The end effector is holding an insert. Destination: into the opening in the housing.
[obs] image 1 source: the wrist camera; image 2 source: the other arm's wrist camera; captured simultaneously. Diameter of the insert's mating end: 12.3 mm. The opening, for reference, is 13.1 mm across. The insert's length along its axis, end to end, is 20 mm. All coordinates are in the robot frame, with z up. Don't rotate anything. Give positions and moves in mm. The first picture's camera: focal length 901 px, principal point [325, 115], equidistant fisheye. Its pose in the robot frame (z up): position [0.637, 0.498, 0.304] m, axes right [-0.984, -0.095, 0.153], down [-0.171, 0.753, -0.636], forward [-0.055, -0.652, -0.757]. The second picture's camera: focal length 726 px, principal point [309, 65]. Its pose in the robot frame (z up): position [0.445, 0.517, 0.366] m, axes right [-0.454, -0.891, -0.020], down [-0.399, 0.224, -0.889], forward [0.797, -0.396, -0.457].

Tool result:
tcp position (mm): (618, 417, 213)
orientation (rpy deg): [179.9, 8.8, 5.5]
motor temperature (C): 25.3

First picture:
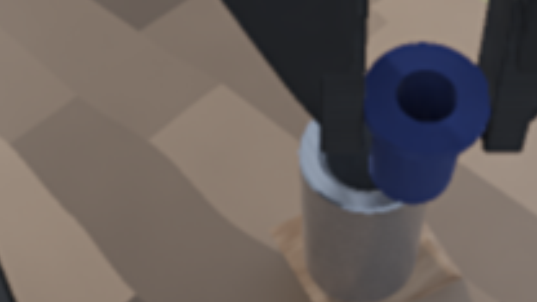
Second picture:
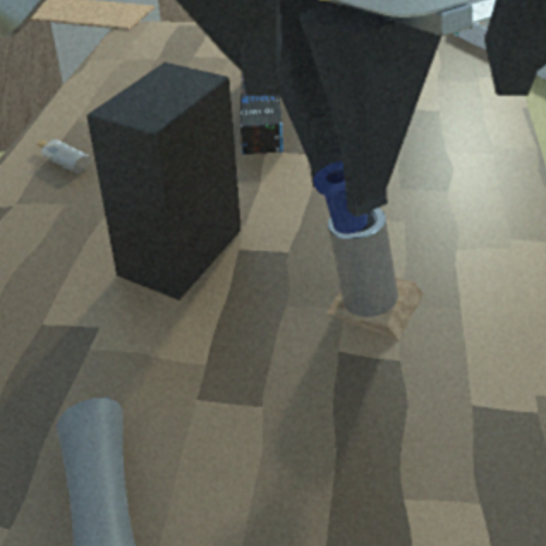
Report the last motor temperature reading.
25.3 C
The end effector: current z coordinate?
213 mm
